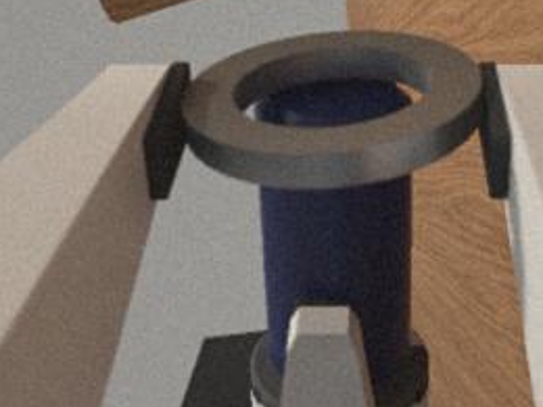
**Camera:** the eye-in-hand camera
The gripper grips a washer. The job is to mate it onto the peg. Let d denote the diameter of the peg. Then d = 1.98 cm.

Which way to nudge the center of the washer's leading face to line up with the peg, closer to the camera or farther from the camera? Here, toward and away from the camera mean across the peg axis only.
farther

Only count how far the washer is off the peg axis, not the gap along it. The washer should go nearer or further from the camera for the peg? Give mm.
Further, 10.3 mm.

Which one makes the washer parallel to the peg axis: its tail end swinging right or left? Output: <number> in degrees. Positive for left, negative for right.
-4

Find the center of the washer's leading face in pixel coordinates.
(335, 116)

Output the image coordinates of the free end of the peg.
(333, 90)

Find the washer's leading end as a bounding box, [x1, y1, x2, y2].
[186, 60, 482, 190]

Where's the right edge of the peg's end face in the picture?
(397, 89)

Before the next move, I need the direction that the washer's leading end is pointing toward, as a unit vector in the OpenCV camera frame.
[0.06, 0.90, 0.43]

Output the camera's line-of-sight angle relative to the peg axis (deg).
66

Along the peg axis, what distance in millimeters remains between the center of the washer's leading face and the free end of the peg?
1.3 mm

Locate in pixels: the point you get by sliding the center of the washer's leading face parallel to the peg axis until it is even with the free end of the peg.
(335, 127)

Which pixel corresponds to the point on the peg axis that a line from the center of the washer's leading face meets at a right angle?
(333, 80)
